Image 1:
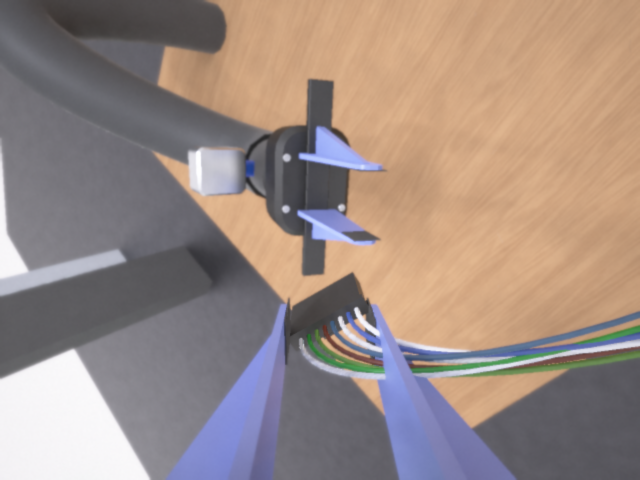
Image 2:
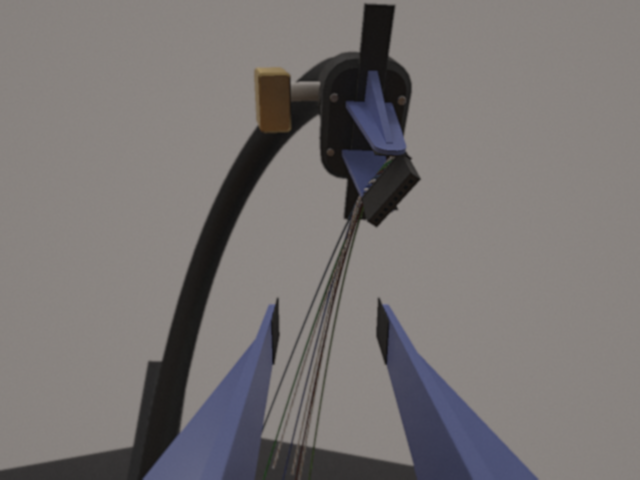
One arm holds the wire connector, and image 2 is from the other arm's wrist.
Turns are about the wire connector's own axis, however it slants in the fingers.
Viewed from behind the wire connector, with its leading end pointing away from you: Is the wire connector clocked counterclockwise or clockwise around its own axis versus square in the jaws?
counterclockwise
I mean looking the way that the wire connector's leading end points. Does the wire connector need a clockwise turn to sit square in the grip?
yes
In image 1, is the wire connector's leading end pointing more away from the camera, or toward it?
away
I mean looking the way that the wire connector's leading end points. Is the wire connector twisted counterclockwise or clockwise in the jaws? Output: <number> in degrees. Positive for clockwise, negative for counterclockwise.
-32
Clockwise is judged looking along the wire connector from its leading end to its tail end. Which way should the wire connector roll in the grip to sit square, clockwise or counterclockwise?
counterclockwise
